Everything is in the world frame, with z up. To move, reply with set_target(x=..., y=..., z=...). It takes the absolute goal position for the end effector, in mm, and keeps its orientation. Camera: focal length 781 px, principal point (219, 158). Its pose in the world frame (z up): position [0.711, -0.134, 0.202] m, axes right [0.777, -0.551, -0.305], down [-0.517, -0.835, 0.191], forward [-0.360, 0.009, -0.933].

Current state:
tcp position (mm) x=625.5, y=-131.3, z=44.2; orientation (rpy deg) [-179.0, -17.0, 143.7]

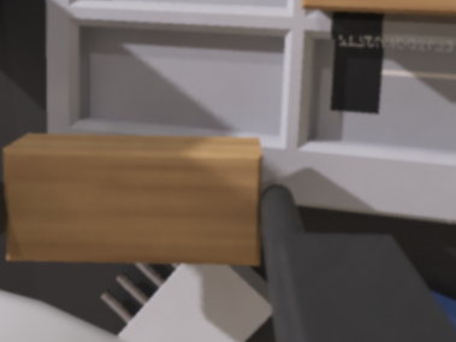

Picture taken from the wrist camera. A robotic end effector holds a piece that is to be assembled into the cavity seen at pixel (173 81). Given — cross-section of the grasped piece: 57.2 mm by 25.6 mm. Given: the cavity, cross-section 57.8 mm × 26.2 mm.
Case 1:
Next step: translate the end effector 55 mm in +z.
set_target(x=625.5, y=-131.3, z=99.2)
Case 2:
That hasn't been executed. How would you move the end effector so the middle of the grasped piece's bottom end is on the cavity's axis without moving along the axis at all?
set_target(x=641.5, y=-112.6, z=44.2)
